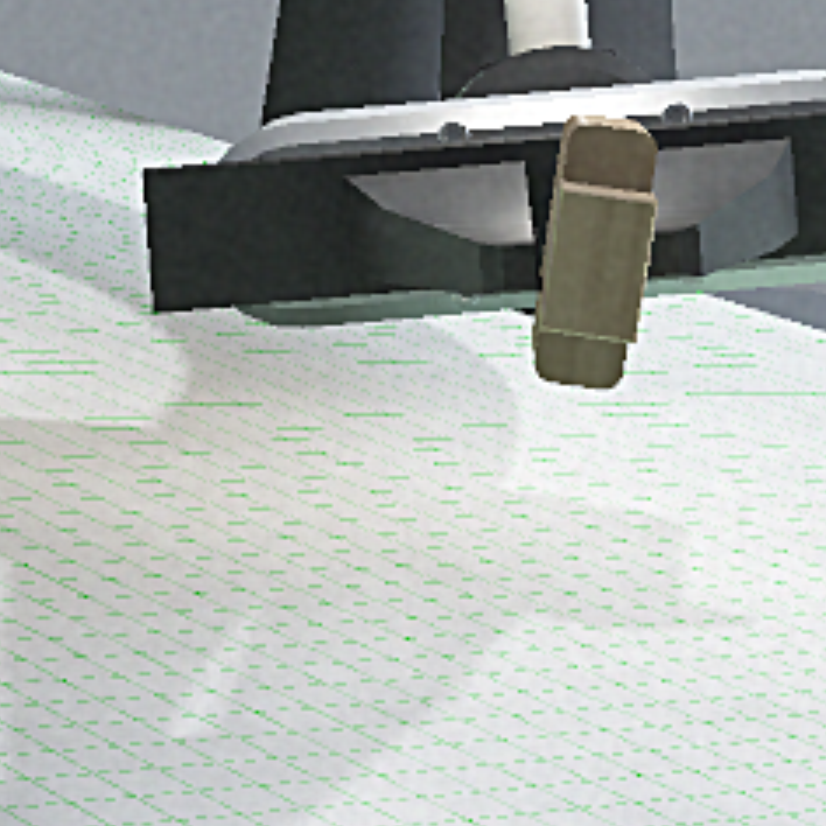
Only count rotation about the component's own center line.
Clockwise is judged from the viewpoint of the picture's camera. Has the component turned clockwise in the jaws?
yes

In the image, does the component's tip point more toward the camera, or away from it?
toward
